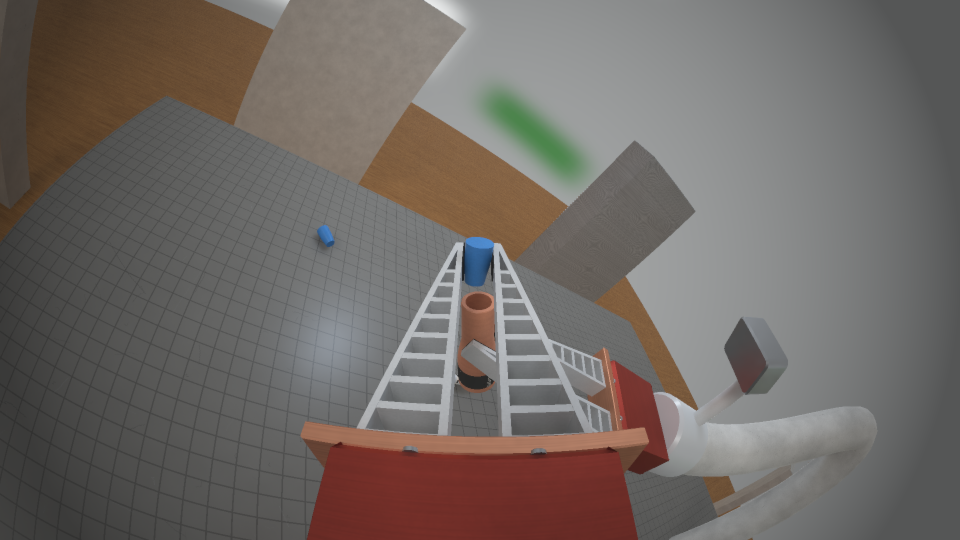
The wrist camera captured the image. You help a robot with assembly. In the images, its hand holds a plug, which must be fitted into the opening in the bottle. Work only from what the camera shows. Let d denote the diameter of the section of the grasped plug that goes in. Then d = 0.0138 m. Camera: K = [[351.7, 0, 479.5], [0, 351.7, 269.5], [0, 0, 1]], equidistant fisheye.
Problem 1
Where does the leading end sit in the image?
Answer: (474,281)
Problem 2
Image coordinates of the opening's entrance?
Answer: (478,301)
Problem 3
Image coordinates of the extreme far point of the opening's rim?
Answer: (478,293)
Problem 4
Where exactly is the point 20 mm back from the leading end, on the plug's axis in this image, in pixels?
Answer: (479,247)
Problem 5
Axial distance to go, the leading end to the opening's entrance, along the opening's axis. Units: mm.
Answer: 11.0 mm
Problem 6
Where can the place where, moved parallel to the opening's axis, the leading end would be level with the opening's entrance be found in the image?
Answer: (474,297)
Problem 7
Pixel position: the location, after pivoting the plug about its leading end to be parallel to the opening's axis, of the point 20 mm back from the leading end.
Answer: (474,249)
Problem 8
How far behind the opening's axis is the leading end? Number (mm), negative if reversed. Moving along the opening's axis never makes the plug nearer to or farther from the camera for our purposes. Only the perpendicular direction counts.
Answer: 3.3
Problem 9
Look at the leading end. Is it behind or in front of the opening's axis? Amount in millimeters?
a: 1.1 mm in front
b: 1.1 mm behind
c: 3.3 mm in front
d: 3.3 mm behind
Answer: d
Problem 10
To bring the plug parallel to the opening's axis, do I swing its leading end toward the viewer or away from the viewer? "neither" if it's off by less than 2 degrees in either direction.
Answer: away
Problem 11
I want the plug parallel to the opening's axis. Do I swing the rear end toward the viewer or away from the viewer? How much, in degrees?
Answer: toward, 6 degrees
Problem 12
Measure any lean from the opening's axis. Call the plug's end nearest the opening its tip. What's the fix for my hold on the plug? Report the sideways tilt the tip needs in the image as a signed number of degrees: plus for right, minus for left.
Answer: 6°
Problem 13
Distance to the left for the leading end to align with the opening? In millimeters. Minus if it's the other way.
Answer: -2.4
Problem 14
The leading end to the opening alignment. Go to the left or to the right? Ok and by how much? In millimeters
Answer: right, 2.4 mm
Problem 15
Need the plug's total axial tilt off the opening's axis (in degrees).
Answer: 9 degrees
